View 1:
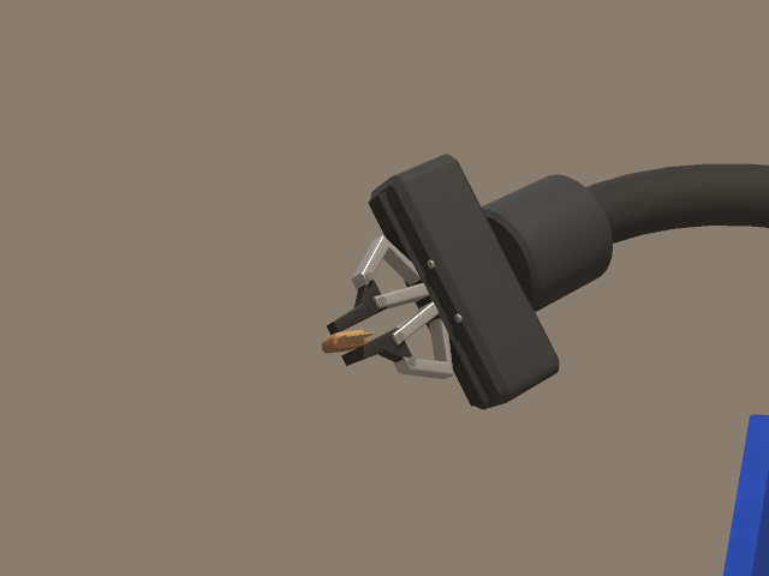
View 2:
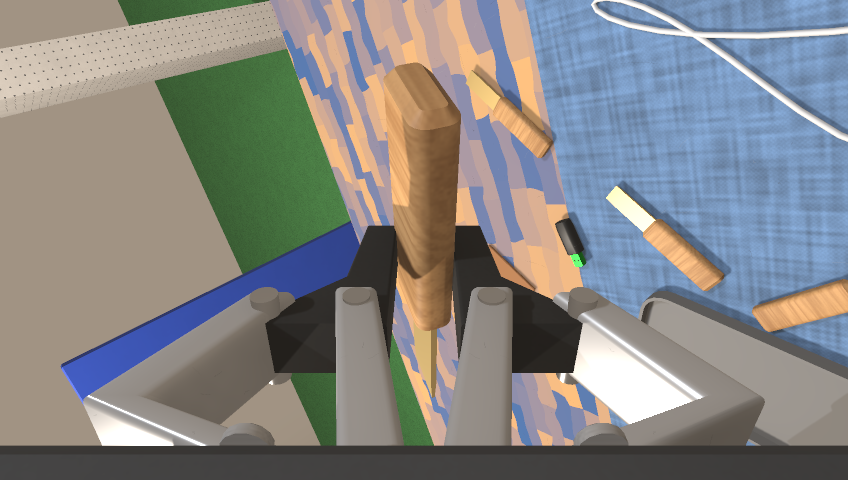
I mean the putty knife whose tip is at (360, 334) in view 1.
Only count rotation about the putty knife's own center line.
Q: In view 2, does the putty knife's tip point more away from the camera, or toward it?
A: Away
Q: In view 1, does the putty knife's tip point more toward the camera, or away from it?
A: Toward
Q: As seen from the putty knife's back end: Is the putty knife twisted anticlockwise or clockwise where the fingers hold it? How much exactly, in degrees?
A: Anticlockwise, 19°
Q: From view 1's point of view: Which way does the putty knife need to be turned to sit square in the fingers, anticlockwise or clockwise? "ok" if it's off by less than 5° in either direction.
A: Anticlockwise
